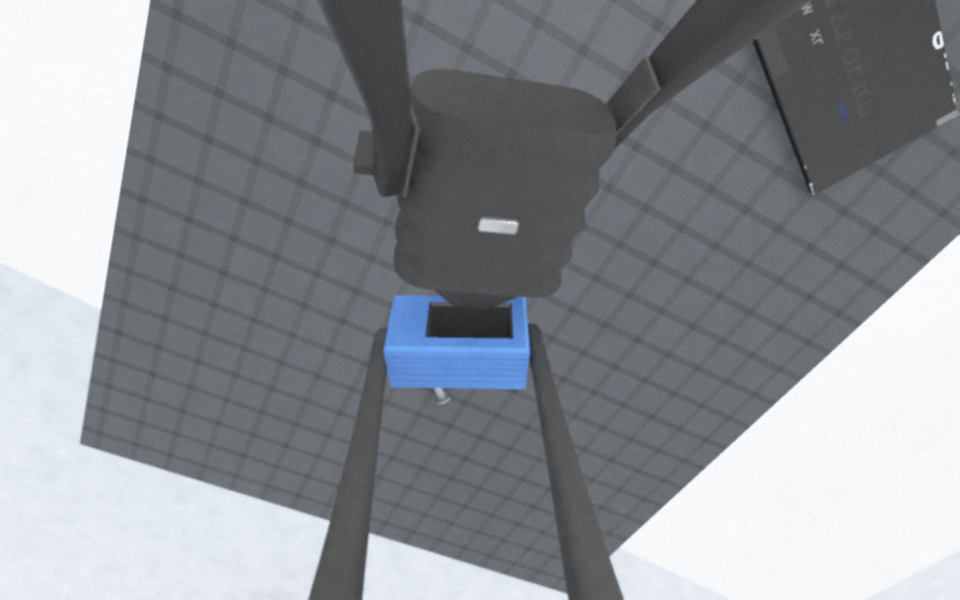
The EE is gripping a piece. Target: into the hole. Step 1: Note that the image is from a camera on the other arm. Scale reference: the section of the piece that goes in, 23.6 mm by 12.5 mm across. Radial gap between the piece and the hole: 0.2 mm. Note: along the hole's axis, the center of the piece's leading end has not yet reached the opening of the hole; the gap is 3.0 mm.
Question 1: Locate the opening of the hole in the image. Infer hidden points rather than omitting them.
(469, 319)
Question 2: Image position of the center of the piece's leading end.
(470, 301)
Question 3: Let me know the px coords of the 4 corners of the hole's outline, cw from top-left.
(431, 303), (508, 305), (510, 336), (428, 335)
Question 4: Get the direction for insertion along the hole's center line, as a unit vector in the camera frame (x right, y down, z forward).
[-0.01, 0.71, 0.70]
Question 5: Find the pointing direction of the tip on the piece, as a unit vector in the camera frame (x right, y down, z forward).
[-0.17, 0.68, 0.71]
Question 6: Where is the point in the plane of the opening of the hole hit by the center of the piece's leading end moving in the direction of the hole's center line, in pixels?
(470, 308)
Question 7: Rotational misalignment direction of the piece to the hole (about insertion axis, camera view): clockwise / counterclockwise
counterclockwise
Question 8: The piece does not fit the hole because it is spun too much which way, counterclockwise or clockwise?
counterclockwise
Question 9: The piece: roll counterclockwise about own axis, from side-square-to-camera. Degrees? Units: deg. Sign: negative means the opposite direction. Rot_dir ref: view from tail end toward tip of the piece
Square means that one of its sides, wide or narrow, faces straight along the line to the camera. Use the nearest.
+12
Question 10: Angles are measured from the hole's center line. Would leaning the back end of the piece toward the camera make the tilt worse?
Yes
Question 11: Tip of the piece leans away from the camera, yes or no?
Yes
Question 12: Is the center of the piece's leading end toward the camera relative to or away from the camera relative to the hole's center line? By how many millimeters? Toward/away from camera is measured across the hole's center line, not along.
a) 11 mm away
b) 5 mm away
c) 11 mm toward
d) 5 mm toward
b
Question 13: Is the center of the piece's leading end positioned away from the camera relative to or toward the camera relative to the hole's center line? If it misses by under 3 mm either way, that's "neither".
Away
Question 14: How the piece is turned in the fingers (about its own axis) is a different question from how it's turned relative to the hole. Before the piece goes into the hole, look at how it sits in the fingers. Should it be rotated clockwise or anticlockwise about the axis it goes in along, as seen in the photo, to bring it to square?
It should be rotated anticlockwise.
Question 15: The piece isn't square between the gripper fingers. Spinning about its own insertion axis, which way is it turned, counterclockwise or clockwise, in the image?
clockwise
